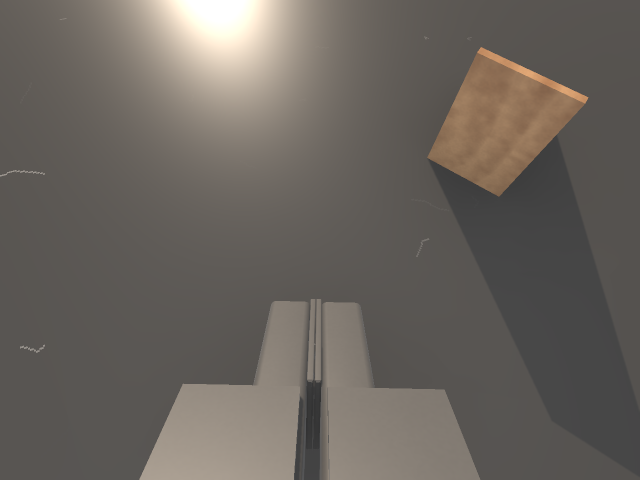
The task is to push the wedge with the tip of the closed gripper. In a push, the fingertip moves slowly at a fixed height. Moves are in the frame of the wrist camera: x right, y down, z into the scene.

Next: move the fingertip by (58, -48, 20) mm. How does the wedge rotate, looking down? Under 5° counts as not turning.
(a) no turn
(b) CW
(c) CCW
c
